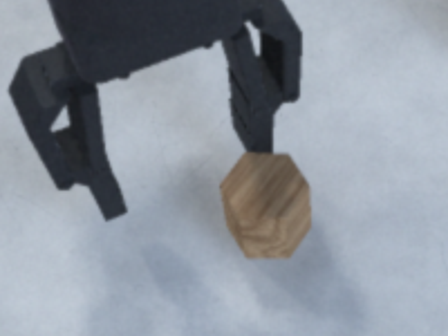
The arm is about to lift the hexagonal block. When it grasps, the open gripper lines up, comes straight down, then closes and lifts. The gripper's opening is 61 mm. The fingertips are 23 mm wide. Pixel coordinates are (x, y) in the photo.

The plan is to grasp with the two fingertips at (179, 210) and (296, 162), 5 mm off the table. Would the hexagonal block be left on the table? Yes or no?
Yes
